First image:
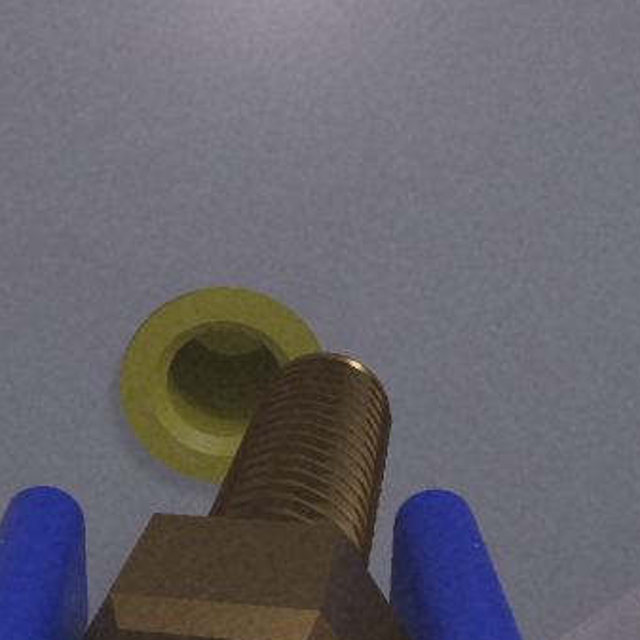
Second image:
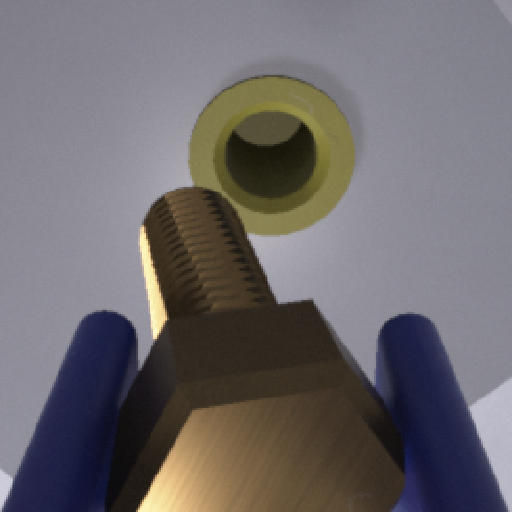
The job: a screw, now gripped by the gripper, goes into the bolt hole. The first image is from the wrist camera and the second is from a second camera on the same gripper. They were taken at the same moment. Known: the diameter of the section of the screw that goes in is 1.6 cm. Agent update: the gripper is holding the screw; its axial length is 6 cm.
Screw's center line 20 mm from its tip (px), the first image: (302, 489)
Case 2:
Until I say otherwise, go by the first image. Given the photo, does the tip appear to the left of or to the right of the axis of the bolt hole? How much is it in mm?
13 mm right
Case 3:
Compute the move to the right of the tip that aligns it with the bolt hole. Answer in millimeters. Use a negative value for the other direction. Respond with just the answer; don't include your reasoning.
-13
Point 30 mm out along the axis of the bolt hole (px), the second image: (279, 227)
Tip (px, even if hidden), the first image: (327, 409)
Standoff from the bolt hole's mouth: 18 mm
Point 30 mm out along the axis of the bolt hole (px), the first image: (212, 498)
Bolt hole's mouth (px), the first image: (224, 389)
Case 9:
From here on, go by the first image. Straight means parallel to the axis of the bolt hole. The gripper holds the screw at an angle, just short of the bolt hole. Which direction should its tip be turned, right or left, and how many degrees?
Left, 10 degrees
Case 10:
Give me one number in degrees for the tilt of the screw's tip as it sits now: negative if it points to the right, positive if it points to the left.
-10°
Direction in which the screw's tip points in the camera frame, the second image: [-0.20, -0.29, 0.94]
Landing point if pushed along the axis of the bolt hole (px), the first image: (320, 353)
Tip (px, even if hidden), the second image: (190, 231)
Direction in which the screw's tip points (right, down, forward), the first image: [0.20, -0.29, 0.94]
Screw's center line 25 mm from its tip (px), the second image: (213, 310)
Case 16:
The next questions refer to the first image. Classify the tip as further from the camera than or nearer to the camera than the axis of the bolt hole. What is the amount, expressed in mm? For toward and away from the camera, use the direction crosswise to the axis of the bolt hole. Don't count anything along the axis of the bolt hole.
6 mm nearer
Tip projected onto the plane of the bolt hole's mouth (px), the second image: (196, 189)
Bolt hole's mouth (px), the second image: (271, 158)
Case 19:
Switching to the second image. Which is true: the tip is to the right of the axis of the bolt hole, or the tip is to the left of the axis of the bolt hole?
Left
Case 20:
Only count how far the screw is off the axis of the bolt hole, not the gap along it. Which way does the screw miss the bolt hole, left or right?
left
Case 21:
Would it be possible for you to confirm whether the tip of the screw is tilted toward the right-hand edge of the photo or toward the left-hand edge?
It is tilted toward the left-hand edge.
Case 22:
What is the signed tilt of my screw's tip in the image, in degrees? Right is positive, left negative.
-10°
